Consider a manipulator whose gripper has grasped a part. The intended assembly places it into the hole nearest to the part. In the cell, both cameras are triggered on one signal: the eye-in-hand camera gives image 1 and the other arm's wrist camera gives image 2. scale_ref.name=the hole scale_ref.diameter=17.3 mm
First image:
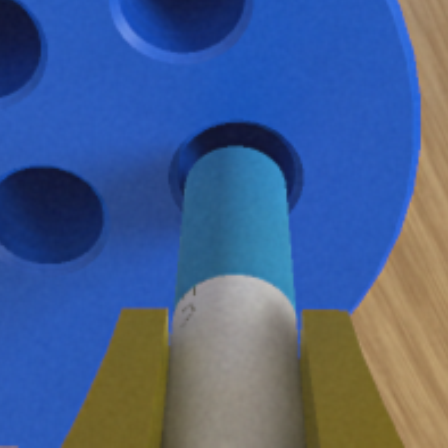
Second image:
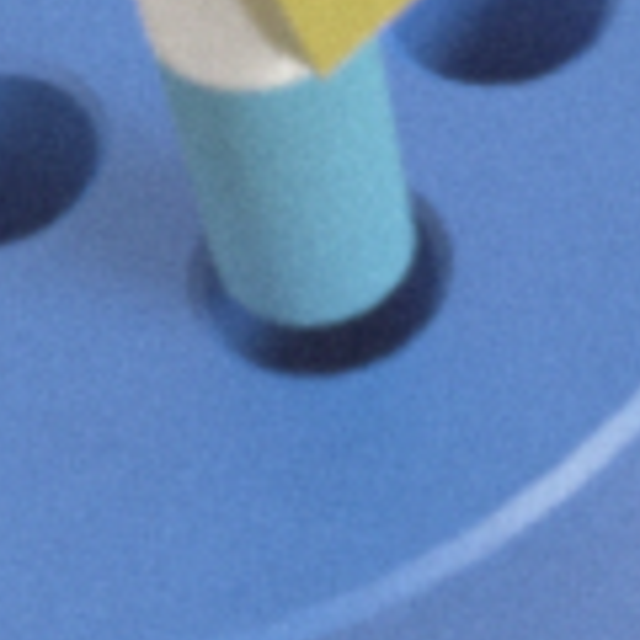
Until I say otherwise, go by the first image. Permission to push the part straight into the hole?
Yes. It's lined up and straight, so slide it straight in.
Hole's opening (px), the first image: (236, 178)
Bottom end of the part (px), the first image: (235, 188)
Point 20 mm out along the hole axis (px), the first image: (235, 278)
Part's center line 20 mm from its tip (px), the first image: (234, 291)
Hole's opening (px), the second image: (319, 269)
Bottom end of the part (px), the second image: (315, 246)
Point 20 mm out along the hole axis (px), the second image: (275, 87)
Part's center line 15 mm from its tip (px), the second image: (282, 110)
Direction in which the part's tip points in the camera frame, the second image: [0.05, 0.53, 0.85]
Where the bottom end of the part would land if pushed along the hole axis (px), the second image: (320, 267)
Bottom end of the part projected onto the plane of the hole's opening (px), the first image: (235, 177)
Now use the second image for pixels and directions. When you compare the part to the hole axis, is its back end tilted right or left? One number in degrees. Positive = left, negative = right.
0
